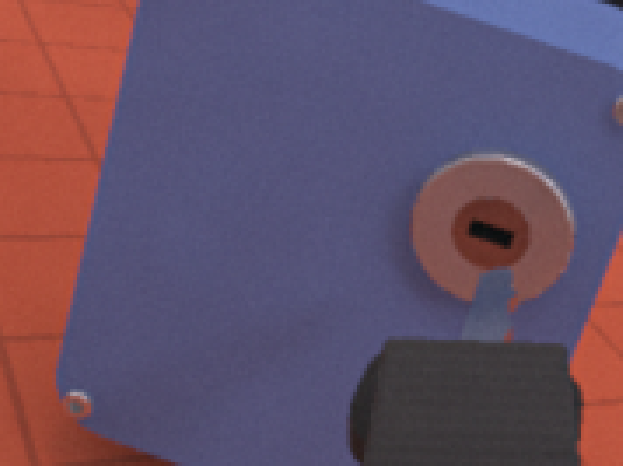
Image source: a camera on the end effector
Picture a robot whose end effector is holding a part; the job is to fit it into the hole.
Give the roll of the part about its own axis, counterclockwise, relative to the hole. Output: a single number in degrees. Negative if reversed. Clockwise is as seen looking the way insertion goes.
12.7

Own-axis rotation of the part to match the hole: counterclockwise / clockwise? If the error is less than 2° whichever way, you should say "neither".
Clockwise

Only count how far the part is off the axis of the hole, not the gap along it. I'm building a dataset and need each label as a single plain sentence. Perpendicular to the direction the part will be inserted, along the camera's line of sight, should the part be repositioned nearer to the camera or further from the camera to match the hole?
It should be repositioned further from the camera.

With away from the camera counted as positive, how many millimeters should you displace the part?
2.6 mm

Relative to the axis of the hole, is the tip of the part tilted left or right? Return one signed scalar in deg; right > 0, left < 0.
1.2

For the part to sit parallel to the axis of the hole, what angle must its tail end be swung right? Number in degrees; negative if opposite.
1.2

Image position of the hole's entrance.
(491, 233)

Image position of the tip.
(505, 275)

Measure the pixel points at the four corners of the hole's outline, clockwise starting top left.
(472, 217), (515, 232), (509, 249), (466, 234)

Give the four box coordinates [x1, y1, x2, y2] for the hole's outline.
[466, 217, 515, 249]

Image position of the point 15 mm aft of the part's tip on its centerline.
(491, 327)

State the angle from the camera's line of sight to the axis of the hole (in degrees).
26.3°

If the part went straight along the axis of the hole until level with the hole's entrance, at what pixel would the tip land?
(516, 224)

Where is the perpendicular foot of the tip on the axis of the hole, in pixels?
(477, 285)

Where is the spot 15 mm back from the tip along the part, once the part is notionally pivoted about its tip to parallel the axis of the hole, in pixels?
(493, 330)
